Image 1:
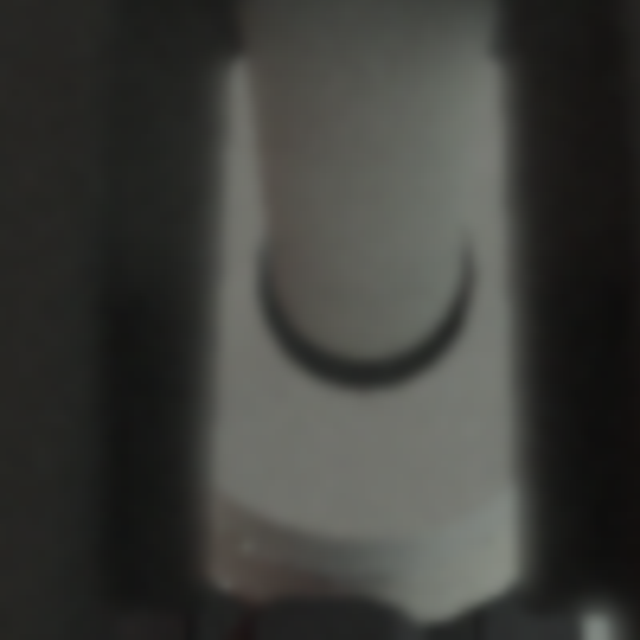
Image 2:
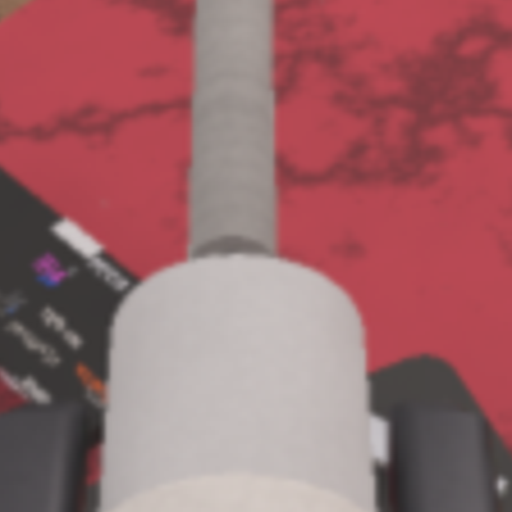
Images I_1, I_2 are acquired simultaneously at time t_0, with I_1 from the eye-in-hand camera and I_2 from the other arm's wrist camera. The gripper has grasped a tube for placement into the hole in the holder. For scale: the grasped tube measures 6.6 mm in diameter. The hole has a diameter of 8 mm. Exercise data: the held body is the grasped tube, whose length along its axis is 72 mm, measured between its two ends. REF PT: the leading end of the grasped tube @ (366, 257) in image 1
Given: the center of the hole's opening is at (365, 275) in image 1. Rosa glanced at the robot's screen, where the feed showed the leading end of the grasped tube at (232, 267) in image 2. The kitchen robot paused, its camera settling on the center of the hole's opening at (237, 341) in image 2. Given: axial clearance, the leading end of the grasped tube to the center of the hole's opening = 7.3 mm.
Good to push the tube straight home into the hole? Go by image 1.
Yes. It's lined up and straight, so slide it straight in.

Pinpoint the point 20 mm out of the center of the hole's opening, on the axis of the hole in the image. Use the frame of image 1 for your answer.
(366, 190)

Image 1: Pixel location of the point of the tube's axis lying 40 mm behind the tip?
(366, 52)

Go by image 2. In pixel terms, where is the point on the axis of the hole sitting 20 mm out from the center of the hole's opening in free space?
(237, 151)

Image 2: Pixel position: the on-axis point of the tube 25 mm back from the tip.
(233, 54)

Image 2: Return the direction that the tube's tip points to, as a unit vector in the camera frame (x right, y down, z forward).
[0.00, 0.76, -0.65]

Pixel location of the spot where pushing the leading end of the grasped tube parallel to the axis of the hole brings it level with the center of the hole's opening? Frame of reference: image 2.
(232, 341)

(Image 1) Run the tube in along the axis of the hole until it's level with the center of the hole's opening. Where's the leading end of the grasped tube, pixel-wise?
(365, 286)

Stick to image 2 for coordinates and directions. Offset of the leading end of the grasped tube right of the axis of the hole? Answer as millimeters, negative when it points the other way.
0

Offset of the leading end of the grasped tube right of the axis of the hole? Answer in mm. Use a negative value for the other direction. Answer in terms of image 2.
0
